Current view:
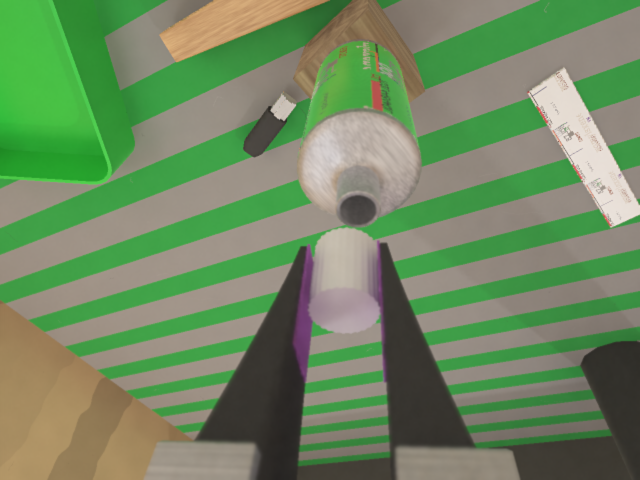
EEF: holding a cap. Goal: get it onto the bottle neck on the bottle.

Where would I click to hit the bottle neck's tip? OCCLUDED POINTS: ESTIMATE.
(357, 210)
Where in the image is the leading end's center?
(346, 251)
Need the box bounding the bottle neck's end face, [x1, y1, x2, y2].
[335, 191, 380, 228]
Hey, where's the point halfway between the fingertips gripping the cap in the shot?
(345, 262)
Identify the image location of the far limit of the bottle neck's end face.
(357, 228)
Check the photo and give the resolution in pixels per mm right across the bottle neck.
3.2
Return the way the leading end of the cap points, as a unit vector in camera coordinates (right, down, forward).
[0.07, -0.65, 0.75]
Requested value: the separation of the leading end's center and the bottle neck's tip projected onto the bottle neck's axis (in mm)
7 mm
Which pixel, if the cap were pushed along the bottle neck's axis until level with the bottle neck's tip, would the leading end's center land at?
(346, 237)
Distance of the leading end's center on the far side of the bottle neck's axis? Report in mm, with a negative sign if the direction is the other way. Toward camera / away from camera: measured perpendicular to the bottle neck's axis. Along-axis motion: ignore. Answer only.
11
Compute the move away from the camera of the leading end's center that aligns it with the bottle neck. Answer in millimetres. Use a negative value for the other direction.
-11
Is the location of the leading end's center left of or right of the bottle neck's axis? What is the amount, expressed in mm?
Left, 3 mm
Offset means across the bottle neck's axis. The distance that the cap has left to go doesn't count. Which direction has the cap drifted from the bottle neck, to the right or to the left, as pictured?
It has drifted to the left.
